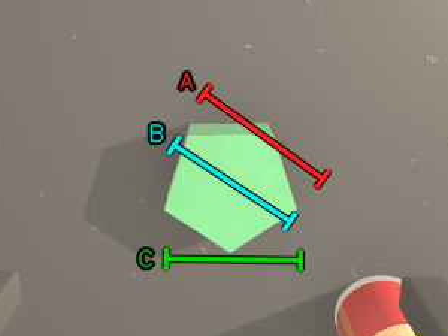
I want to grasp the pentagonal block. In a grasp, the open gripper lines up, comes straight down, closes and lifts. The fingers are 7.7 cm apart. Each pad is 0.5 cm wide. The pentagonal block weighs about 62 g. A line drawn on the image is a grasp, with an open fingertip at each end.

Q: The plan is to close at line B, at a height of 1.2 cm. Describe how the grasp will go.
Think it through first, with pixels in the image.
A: Open fingertips: (174, 145) and (290, 221)
Way in: clear.
The fingers overlap it by 0.9 cm from their tips.
Width at the pads: 6.4 cm
Once gripped, the pads press on it about 20° from head-on.
Weight: about 62 g
Center of mass: (229, 181), 0.1 cm horizontally from the middle of where it's gripped
The pads can hold that.
Answer: It's held firmly, and lifts cleanly.
